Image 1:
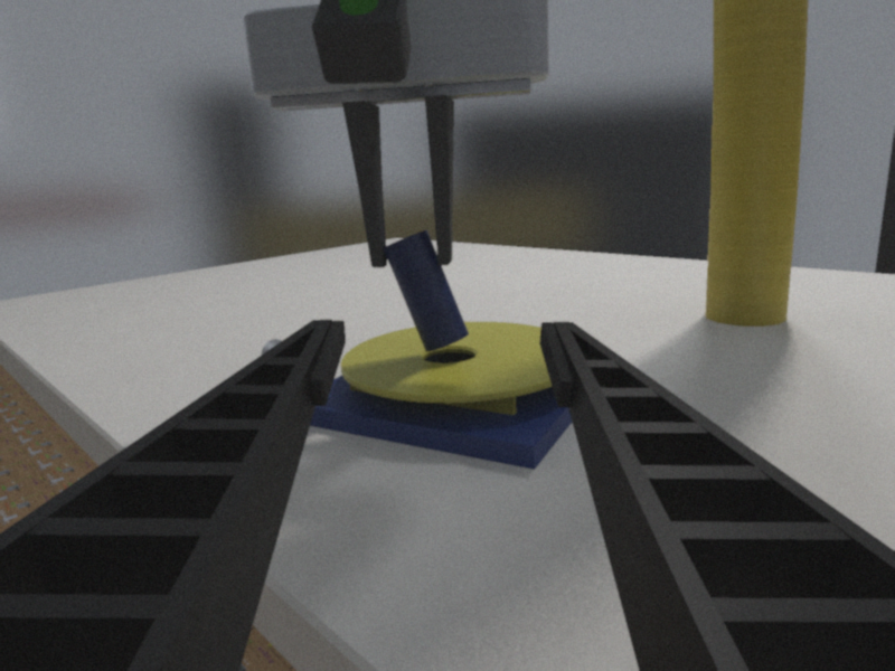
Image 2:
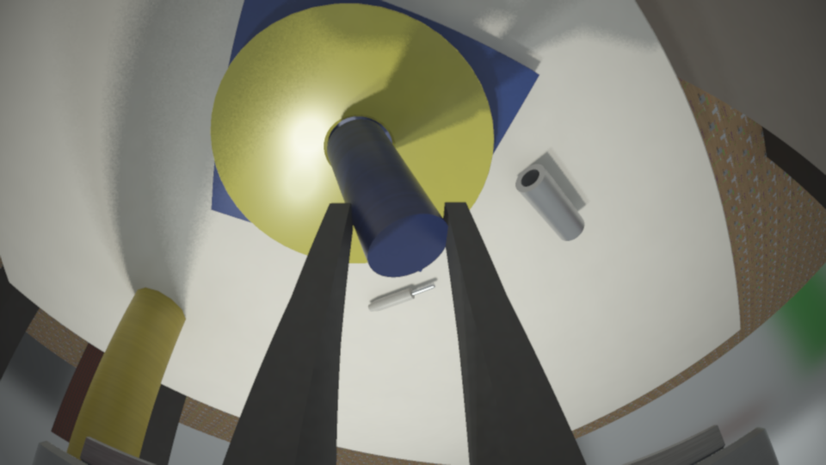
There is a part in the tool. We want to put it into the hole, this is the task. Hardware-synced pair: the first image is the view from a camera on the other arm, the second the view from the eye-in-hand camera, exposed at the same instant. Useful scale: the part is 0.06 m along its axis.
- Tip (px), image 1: (447, 342)
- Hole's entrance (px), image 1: (449, 354)
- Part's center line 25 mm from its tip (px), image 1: (429, 300)
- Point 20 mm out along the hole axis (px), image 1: (447, 319)
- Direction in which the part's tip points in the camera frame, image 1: [0.38, 0.92, 0.12]
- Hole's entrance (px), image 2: (359, 148)
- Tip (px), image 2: (357, 146)
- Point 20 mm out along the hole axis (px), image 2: (354, 170)
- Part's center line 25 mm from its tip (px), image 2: (374, 179)
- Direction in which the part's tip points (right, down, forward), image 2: [-0.38, -0.65, 0.66]
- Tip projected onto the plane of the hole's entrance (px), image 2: (358, 138)
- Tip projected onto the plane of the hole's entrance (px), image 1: (448, 356)
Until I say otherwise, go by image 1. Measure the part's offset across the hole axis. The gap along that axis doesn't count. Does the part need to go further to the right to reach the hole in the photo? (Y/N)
Y
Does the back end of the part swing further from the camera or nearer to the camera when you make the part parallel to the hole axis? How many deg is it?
8.4 degrees nearer
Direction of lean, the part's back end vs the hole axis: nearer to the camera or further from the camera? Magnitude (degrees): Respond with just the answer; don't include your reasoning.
8.4 degrees further
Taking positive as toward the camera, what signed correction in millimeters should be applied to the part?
-5 mm
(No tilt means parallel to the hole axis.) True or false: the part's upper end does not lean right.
true
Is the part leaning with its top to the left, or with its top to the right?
Top to the left
